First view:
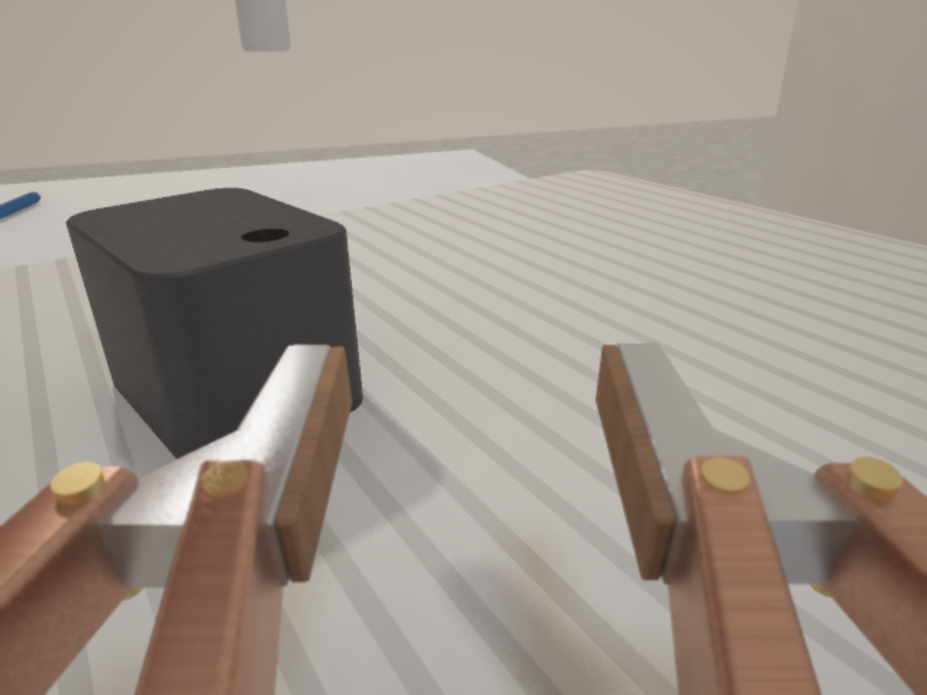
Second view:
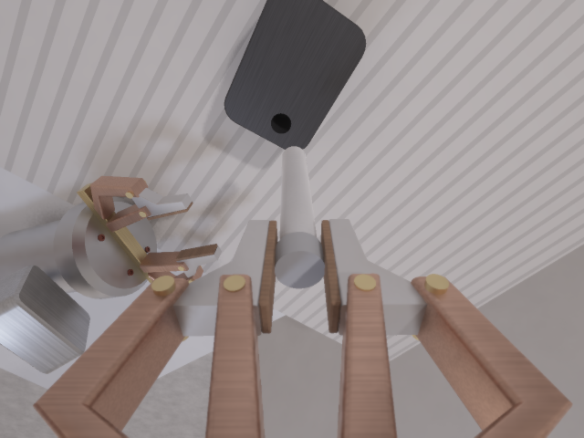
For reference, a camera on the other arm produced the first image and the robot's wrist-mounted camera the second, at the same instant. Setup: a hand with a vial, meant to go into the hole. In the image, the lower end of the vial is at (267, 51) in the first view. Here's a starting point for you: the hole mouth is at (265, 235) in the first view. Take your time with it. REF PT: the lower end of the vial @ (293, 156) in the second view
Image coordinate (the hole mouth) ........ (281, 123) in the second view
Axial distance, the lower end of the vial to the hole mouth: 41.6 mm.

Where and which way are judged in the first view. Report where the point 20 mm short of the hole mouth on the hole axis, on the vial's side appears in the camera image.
(252, 152)
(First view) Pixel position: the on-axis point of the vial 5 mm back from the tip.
(263, 26)
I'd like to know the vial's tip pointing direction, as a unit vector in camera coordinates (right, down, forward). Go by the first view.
[0.01, 0.90, 0.43]
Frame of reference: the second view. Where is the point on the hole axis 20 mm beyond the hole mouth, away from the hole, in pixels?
(279, 135)
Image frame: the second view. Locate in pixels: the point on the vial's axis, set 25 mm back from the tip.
(295, 181)
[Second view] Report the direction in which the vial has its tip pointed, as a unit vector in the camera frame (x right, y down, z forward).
[-0.03, -0.55, 0.83]
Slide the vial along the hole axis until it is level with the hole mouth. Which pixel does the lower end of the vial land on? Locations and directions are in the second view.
(294, 128)
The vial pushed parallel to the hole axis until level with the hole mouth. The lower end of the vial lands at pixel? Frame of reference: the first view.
(291, 227)
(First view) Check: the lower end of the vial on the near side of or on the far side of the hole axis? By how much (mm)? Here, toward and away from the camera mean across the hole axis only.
4.4 mm to the far side
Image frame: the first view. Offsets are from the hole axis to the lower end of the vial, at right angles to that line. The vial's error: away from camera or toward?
Away from the camera.
